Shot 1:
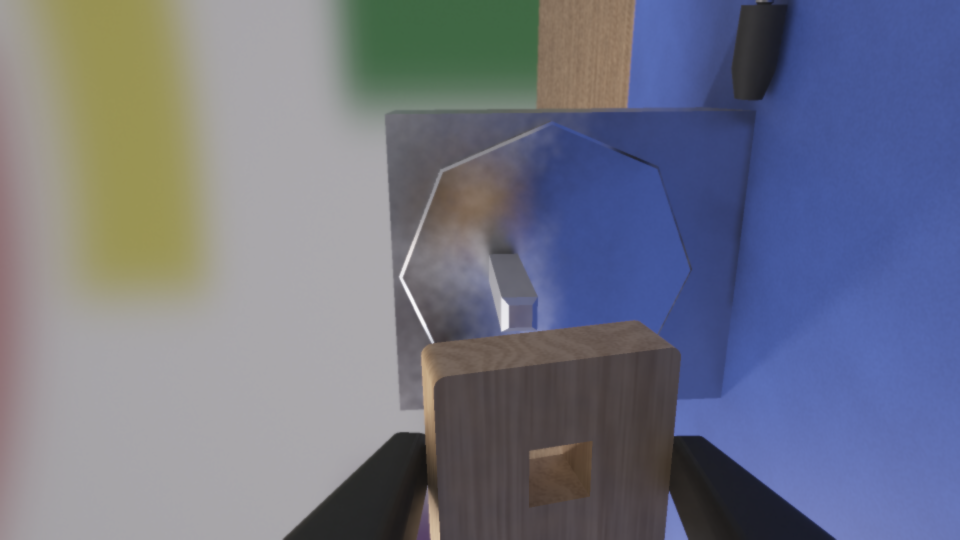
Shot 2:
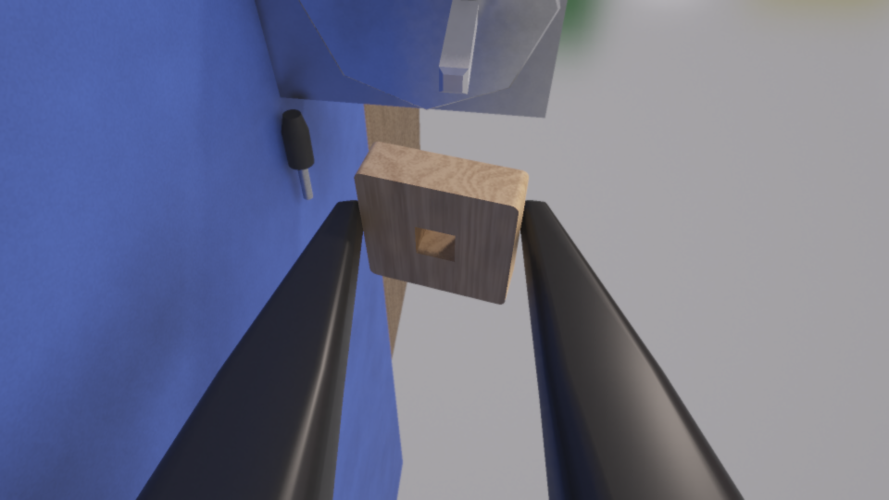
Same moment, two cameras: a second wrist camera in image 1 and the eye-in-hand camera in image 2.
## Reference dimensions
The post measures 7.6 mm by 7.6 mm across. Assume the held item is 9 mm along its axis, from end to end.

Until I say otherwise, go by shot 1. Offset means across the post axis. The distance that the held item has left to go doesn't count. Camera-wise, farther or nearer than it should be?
Nearer
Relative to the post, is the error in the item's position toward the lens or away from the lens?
Toward the lens
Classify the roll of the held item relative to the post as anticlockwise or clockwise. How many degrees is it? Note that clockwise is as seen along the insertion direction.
1° anticlockwise
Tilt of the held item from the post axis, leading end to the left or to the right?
Left
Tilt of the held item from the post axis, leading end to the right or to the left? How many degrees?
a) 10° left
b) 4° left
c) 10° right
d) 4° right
a
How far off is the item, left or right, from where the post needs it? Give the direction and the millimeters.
3.4 mm left
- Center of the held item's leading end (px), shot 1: (535, 432)
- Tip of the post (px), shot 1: (520, 316)
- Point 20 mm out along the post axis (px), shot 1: (534, 357)
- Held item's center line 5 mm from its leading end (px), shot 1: (548, 453)
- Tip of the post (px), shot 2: (452, 83)
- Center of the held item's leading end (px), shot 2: (448, 210)
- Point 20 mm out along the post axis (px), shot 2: (444, 134)
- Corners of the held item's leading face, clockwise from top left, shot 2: (372, 139), (530, 170), (513, 271), (385, 241)
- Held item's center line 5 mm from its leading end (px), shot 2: (441, 228)
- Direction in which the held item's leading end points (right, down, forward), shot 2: [0.28, -0.75, 0.60]
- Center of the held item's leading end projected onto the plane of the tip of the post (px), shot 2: (466, 85)
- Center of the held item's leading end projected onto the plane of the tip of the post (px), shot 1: (503, 316)
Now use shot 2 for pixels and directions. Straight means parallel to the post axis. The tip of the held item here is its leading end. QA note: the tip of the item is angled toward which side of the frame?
Right
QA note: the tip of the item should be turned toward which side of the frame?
Left
